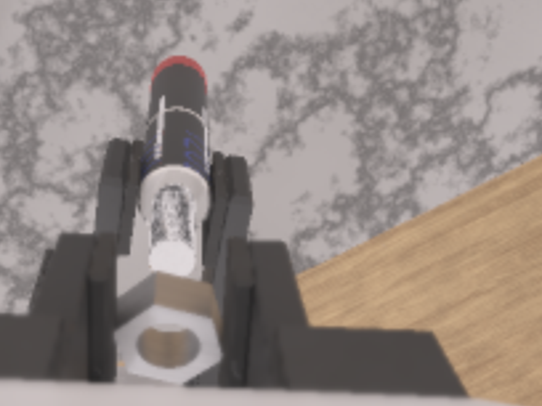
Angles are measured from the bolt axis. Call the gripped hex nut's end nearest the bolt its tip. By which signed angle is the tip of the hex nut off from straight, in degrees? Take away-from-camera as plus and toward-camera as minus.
-13.3°

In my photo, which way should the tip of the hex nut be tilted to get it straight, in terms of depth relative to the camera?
Away from the camera

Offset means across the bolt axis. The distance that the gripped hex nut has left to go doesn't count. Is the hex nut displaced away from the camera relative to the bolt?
No

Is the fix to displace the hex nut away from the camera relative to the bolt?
Yes
